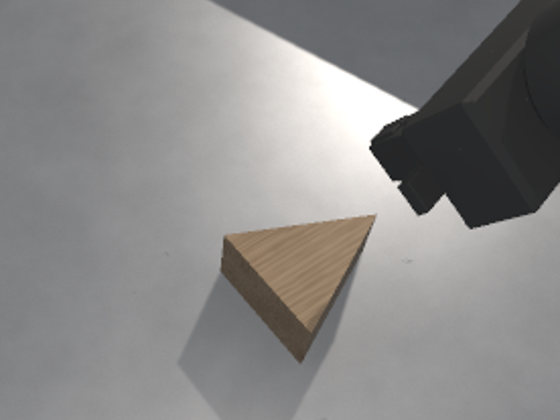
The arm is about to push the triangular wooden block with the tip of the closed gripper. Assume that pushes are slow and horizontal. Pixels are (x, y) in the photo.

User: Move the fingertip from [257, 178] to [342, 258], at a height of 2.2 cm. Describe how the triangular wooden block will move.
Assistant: It slides, and turns clockwise by about 45° (seen from above).
